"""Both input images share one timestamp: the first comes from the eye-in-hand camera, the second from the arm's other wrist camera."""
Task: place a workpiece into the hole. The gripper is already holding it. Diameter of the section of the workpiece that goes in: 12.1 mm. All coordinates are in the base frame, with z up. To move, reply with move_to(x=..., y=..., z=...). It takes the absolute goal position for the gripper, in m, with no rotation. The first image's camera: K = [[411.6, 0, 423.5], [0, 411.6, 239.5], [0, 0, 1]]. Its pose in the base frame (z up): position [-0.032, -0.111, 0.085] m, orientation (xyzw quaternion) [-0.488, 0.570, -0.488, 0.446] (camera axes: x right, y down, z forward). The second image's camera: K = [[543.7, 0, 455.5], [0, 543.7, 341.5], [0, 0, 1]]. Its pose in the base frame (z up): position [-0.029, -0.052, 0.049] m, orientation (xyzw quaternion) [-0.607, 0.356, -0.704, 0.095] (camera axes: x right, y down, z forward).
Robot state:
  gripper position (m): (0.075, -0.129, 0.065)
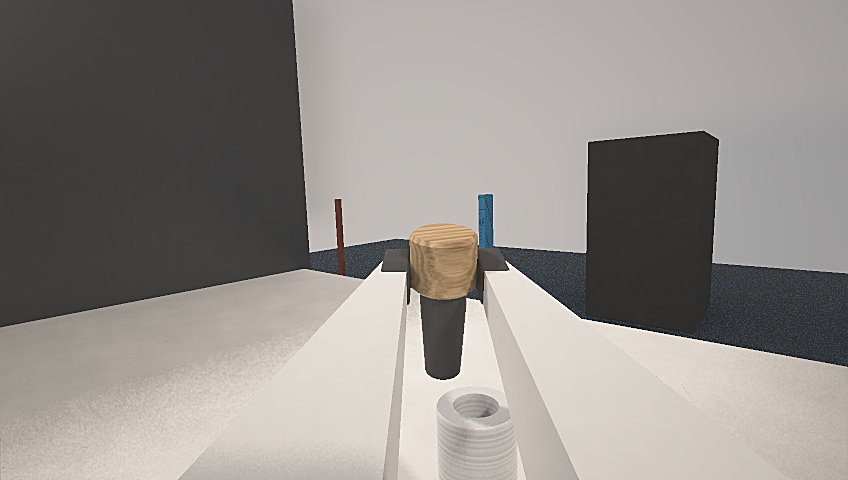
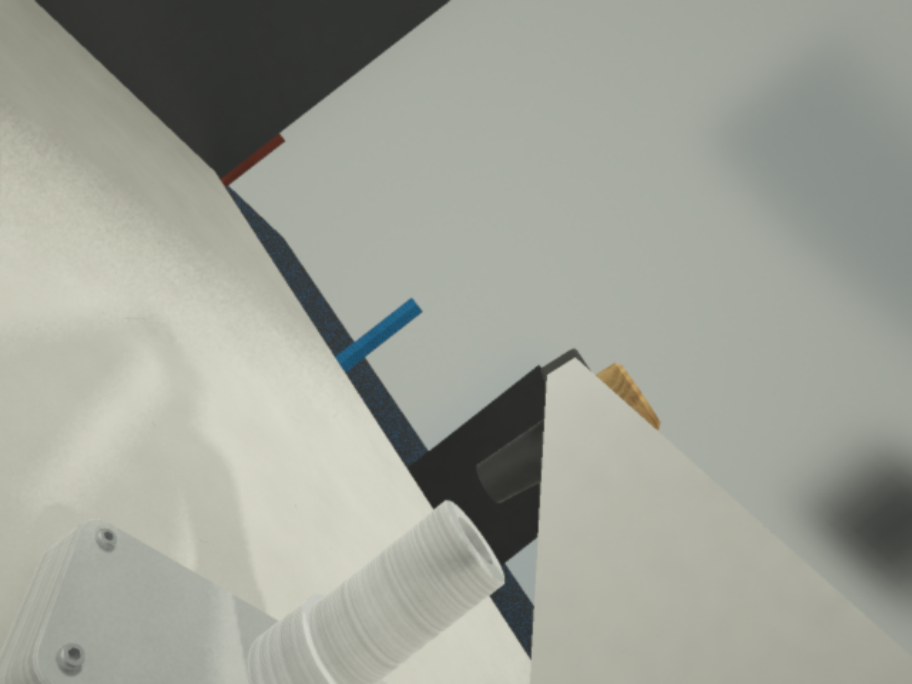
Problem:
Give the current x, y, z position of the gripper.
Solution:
(0.075, -0.129, 0.065)
